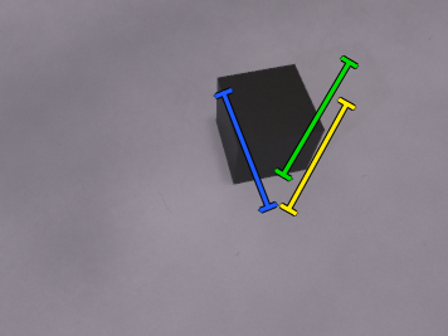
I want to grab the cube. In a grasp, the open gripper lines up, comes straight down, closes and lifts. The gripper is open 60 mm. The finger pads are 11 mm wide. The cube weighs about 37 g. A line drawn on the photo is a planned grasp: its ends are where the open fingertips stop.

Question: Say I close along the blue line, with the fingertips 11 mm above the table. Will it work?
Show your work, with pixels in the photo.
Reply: Open fingertips: (223, 93) and (268, 207)
Way in: clear.
The fingers overlap it by 23 mm from their tips.
Width at the pads: 34 mm
Once gripped, the pads press on it head-on.
Weight: about 37 g
Center of mass: (263, 125), 10 mm horizontally from the middle of where it's gripped
The pads can hold that.
Answer: Yes.
